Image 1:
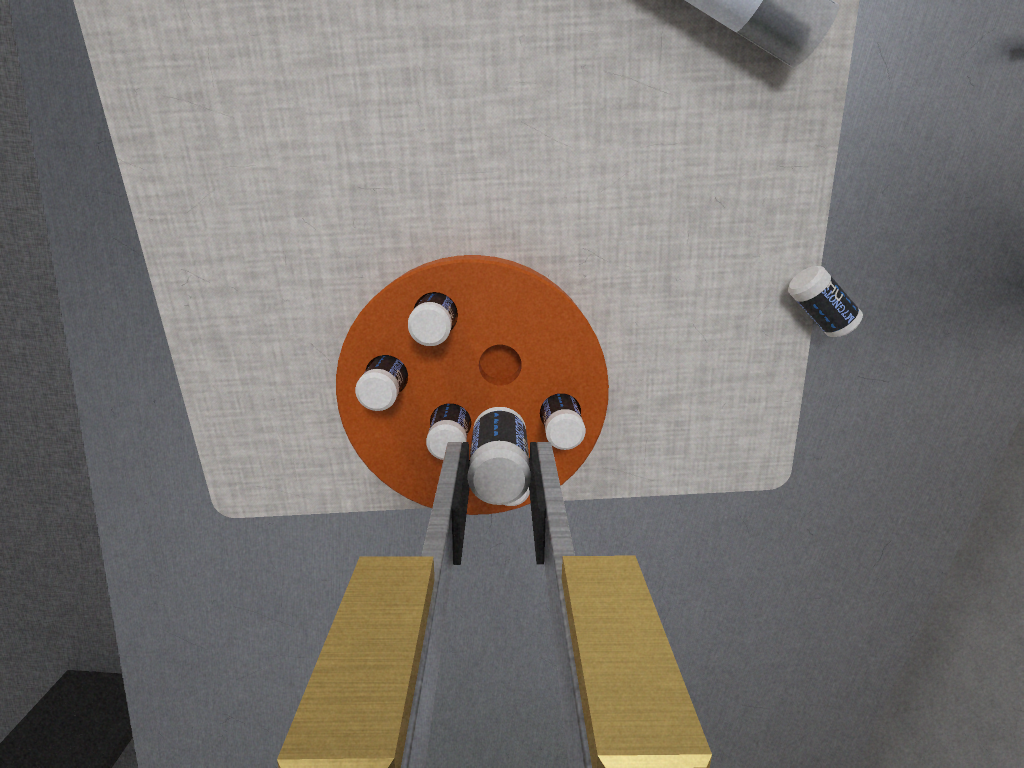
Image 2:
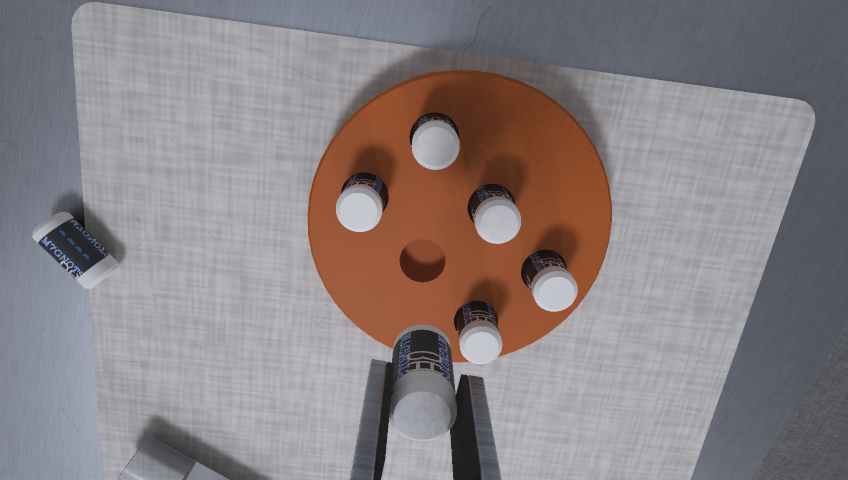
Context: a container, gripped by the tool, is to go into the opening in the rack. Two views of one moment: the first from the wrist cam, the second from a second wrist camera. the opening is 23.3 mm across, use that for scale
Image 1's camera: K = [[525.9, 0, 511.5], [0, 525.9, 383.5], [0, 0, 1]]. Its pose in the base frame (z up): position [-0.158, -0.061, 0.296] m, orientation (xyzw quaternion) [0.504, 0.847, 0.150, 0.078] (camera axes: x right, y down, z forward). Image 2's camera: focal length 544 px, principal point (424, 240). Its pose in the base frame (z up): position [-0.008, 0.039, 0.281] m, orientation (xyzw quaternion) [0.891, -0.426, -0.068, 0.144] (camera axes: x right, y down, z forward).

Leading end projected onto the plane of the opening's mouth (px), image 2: (422, 262)
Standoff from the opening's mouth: 85.6 mm
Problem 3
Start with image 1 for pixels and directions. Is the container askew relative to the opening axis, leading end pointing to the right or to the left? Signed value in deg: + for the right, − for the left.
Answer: 0
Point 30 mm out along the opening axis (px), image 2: (422, 284)
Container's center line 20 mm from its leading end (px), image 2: (422, 378)
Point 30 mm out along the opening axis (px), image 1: (500, 383)
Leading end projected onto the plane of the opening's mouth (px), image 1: (500, 363)
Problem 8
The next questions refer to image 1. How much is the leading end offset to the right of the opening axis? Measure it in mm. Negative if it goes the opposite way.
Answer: 0.0
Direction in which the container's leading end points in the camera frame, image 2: [0.00, -0.31, 0.95]
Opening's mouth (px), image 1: (500, 365)
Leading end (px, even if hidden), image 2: (422, 347)
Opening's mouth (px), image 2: (422, 261)
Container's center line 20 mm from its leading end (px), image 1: (499, 452)
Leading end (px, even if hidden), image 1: (499, 429)
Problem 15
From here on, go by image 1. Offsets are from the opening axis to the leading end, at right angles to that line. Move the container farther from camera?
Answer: Yes
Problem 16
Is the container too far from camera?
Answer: No
